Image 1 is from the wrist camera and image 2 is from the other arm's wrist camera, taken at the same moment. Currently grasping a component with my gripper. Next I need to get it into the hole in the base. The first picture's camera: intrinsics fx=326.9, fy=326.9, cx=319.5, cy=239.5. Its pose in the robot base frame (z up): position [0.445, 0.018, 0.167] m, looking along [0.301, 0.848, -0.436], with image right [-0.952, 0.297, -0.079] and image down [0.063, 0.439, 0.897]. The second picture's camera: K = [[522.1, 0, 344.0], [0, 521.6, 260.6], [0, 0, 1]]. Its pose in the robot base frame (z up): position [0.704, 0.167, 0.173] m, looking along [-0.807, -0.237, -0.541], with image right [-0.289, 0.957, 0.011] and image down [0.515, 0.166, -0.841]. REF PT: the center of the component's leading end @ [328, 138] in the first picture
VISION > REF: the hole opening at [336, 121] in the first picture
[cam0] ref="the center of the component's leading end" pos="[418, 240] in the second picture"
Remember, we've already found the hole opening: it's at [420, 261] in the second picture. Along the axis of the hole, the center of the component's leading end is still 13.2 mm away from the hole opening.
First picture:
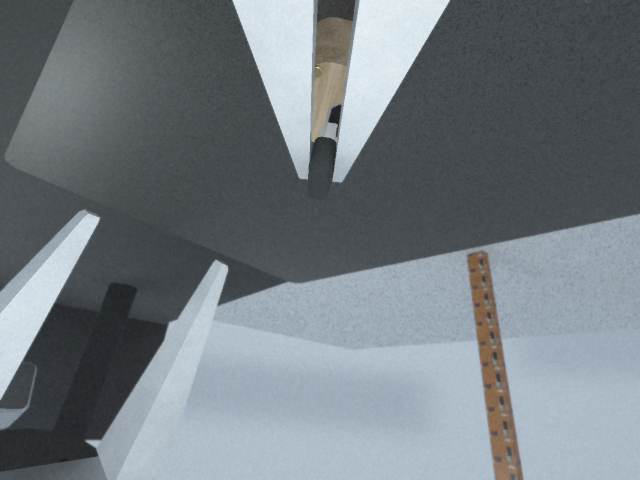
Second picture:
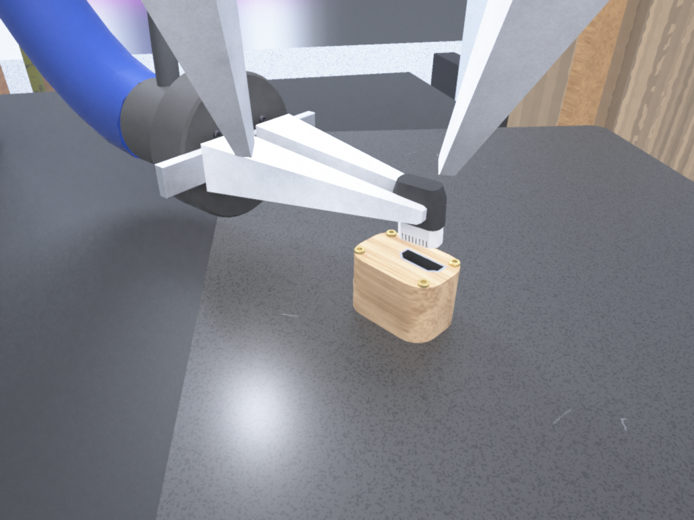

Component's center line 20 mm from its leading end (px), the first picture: [321, 168]
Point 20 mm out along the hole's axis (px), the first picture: [333, 150]
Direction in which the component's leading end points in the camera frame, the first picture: [0.18, -0.87, 0.45]
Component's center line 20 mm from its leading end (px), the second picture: [419, 204]
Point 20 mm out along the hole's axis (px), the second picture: [424, 225]
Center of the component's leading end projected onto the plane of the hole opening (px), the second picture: [416, 263]
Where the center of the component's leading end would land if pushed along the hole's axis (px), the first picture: [330, 119]
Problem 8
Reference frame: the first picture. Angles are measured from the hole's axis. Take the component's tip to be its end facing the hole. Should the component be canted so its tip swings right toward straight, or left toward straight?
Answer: Left
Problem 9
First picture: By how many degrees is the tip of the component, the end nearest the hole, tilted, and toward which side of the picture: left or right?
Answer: 6° to the right
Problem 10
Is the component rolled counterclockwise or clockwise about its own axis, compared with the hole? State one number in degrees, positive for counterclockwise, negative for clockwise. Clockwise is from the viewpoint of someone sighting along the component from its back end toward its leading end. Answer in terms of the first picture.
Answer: 8
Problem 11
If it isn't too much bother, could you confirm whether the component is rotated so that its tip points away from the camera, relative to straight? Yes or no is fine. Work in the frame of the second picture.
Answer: Yes
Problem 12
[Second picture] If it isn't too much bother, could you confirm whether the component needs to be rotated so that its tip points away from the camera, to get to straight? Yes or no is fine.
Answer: No
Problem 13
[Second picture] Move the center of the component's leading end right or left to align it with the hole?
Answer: Right
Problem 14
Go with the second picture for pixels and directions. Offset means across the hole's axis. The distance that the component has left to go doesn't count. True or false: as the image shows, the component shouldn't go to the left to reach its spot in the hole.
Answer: True
